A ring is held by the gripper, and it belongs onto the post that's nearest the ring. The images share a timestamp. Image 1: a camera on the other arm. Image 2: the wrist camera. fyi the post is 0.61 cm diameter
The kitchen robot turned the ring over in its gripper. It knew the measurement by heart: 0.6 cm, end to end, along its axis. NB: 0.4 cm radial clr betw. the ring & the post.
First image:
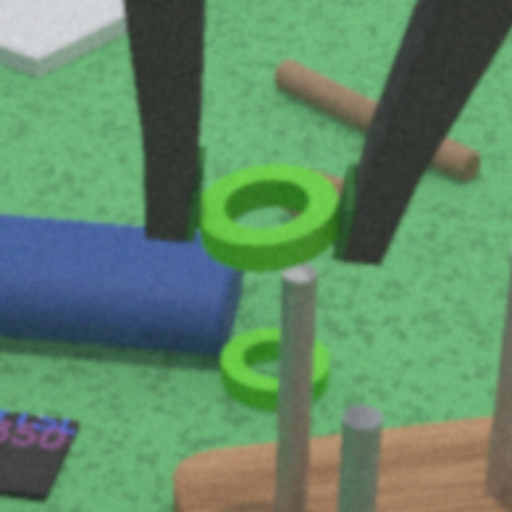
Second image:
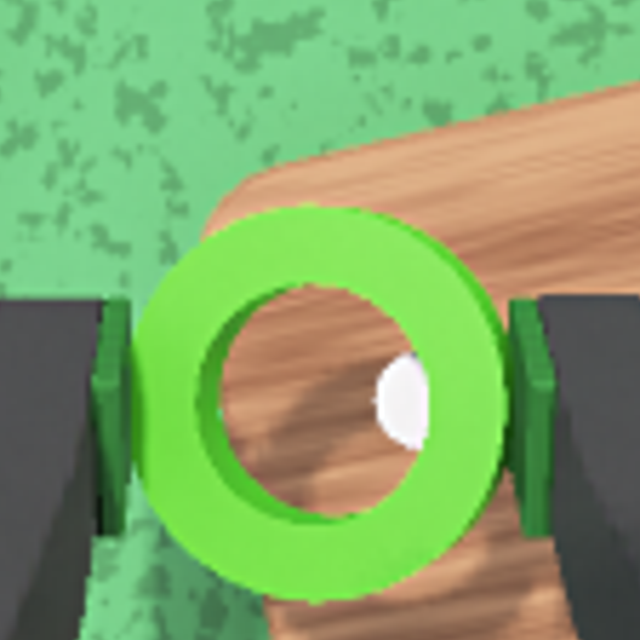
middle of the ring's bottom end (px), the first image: (270, 231)
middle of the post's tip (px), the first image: (299, 272)
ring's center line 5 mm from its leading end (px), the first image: (267, 206)
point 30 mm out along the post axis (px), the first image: (305, 110)
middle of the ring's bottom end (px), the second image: (331, 399)
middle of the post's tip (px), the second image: (423, 400)
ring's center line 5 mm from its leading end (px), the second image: (313, 404)
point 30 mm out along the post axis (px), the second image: (390, 391)
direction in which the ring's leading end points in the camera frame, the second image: [0.22, -0.09, 0.97]
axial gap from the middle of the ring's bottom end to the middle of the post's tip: 7.8 mm
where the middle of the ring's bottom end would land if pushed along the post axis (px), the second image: (342, 401)
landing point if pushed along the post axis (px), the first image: (269, 271)
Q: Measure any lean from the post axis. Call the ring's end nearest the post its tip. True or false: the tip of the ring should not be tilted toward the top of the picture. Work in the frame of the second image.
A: True
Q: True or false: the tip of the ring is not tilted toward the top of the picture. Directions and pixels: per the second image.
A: False
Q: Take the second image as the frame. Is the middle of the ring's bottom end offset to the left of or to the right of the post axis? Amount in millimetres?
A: left, 5.1 mm
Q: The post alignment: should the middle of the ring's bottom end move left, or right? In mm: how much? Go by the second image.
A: right, 5.1 mm
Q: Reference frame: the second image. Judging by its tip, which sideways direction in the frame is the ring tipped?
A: Right
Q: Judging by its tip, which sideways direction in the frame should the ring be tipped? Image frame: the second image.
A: Left
